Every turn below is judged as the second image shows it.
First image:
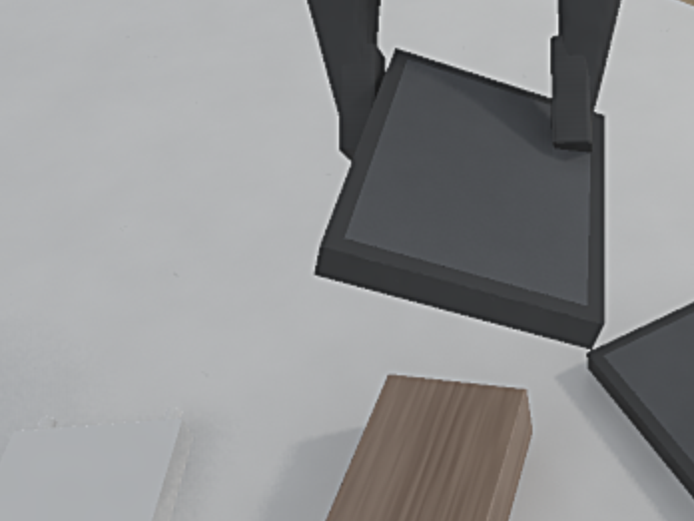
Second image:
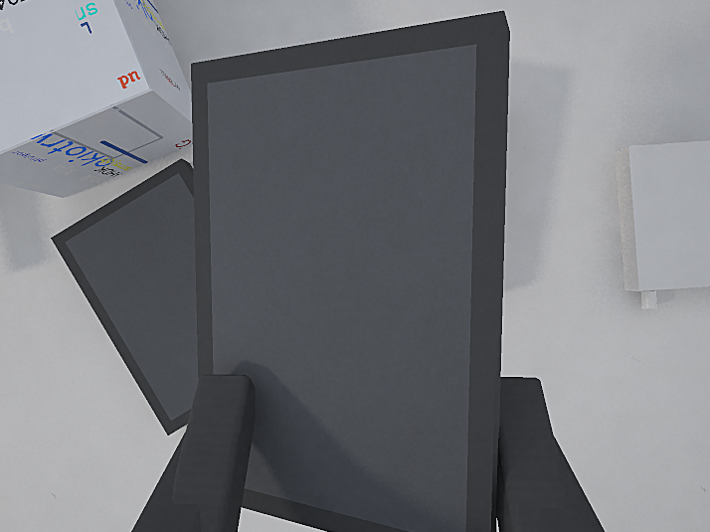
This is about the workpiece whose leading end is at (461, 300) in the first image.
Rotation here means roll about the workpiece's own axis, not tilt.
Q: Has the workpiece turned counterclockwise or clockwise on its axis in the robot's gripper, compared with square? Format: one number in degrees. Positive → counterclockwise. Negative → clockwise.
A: 22

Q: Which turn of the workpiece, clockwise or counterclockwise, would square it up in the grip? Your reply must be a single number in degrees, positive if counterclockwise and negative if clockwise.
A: -22

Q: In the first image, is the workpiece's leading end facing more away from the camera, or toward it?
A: toward

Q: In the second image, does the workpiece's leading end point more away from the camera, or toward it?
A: away
